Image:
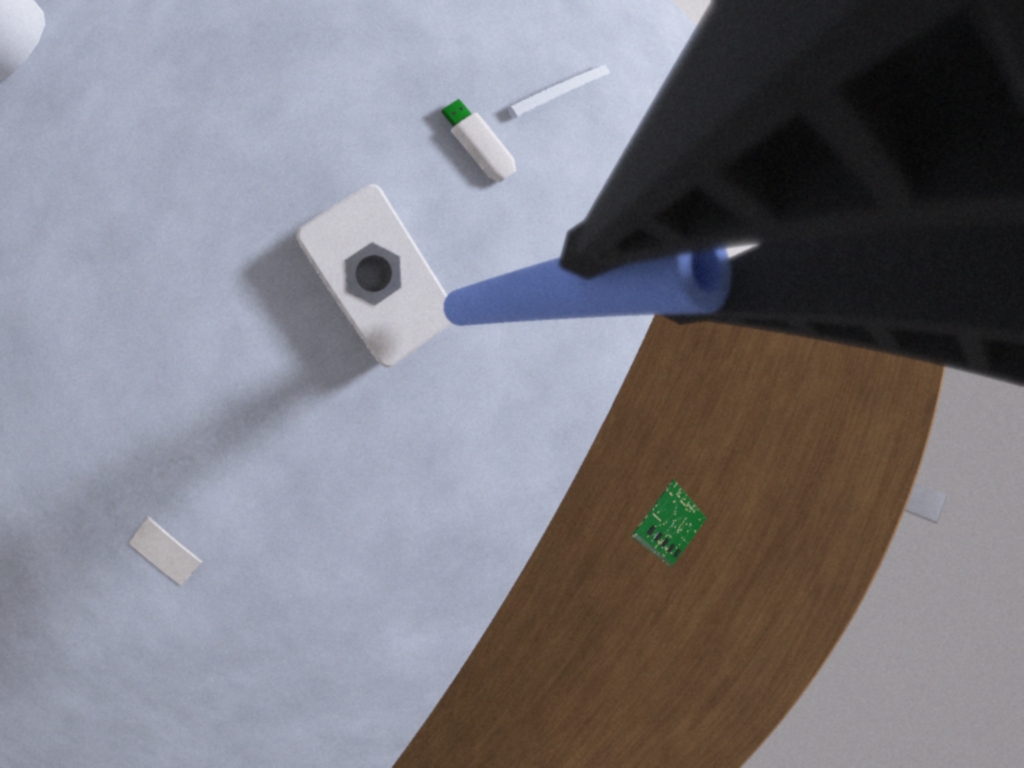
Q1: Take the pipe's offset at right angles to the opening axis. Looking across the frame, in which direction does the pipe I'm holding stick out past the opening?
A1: To the right.

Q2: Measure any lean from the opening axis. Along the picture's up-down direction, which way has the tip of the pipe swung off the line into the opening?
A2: Downward

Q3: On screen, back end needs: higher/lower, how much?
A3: Lower, 5°

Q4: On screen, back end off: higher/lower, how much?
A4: Higher, 5°

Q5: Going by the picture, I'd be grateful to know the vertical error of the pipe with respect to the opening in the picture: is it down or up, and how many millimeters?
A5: Down, 16.1 mm

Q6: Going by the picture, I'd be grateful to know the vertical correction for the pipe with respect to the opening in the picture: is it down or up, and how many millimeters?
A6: Up, 16.1 mm

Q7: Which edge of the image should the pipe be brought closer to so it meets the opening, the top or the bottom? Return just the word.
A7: top
